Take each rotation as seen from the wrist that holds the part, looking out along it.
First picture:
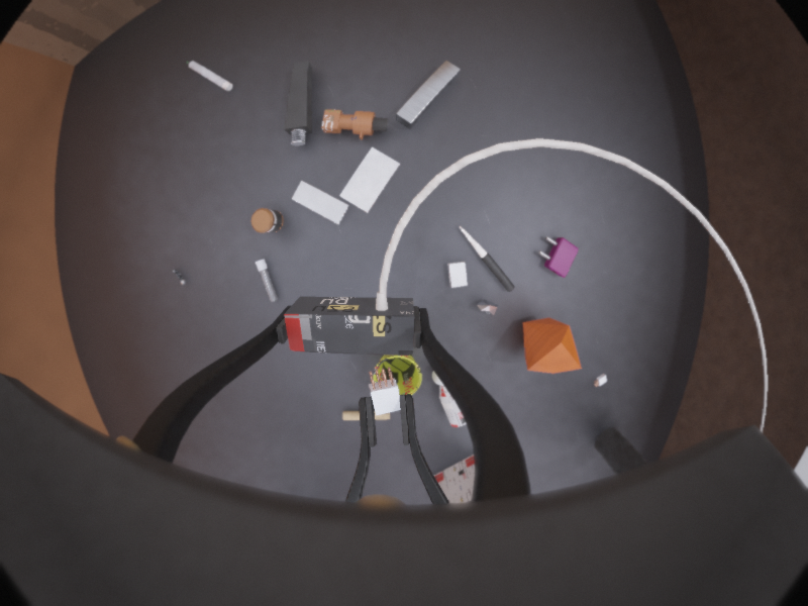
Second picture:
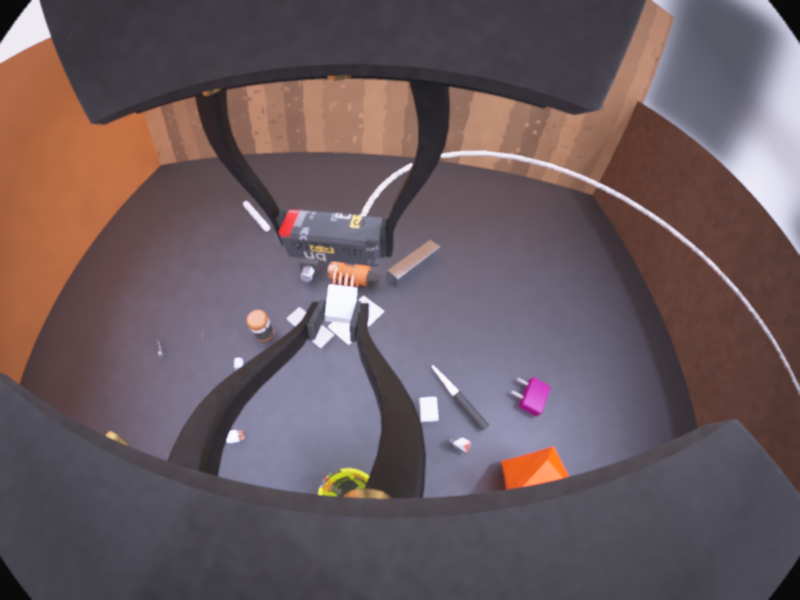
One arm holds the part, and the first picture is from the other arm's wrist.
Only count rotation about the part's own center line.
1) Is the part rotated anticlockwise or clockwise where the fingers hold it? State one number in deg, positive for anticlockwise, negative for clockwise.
-14
